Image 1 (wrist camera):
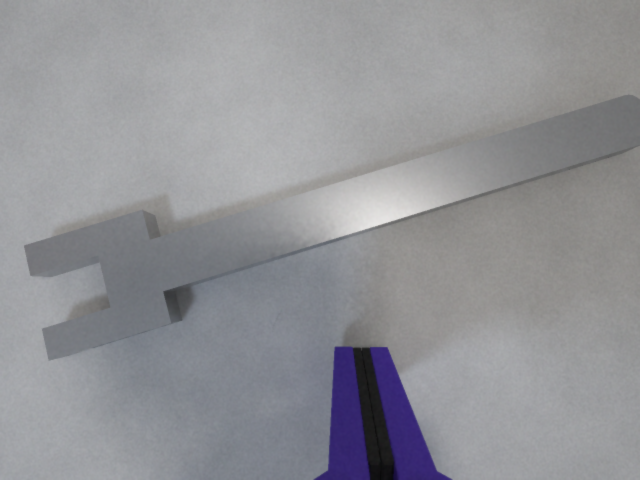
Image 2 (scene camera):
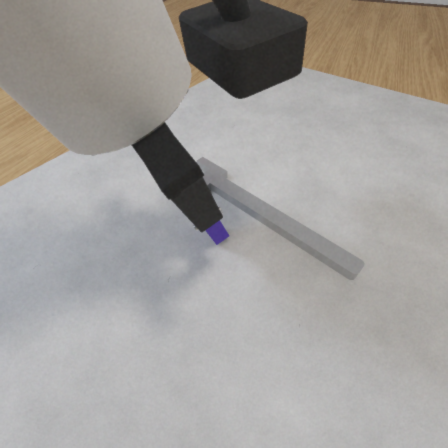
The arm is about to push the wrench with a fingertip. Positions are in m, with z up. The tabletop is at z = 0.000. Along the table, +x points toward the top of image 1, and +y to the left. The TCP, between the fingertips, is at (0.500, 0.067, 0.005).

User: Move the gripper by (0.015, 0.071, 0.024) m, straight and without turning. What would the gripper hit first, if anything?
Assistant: Nothing

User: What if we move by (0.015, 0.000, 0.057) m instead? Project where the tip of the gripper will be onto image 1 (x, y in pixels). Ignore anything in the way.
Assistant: (391, 340)

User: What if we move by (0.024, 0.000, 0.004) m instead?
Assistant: (360, 282)

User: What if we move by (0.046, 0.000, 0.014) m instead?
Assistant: (362, 201)

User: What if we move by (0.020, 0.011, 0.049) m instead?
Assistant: (322, 305)
